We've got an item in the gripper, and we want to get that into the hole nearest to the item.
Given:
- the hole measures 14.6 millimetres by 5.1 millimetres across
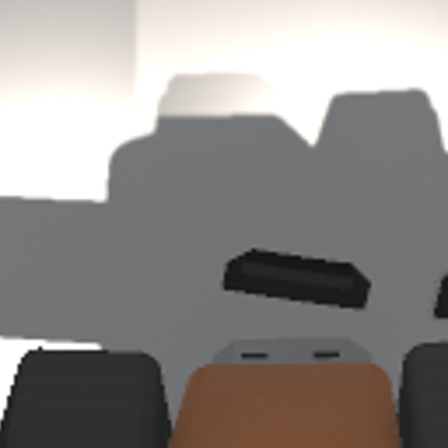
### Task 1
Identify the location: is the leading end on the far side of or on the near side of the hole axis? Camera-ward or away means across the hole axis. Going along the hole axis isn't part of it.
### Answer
Far side

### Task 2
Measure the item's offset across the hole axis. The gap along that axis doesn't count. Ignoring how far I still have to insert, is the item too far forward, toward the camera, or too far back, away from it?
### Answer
It's too far back.

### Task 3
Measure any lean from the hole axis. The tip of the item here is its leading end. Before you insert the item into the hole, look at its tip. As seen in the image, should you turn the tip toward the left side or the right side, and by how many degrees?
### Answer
The left side, 2 degrees

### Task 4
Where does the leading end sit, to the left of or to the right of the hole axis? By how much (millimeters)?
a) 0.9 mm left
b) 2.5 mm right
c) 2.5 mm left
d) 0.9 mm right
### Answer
a

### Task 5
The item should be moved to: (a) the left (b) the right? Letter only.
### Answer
b

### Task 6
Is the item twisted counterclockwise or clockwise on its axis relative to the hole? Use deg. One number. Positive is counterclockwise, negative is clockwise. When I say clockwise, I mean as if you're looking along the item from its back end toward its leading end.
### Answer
12

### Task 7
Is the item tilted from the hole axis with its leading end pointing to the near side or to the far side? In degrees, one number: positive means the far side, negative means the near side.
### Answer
2

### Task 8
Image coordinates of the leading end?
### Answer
(292, 358)

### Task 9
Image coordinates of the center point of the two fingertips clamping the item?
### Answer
(283, 415)

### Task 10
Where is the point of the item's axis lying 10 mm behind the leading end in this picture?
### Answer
(289, 405)

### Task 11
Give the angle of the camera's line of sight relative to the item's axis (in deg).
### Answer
25

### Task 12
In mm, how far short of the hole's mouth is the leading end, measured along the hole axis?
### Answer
12.7 mm

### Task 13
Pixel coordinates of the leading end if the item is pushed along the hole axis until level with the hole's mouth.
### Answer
(290, 306)
